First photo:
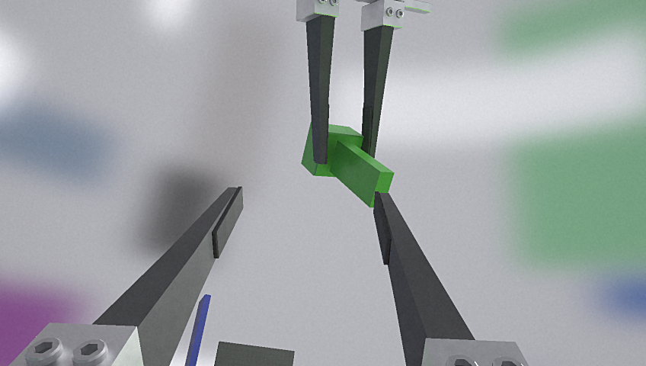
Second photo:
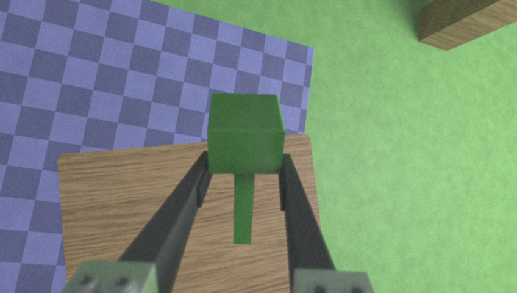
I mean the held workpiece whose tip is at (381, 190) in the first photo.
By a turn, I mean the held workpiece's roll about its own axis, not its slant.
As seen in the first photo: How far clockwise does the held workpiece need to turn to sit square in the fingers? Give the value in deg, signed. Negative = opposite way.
-5
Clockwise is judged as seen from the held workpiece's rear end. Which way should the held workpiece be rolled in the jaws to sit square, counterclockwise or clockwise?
Clockwise
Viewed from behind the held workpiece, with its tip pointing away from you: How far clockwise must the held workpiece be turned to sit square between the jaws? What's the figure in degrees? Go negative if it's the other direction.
5
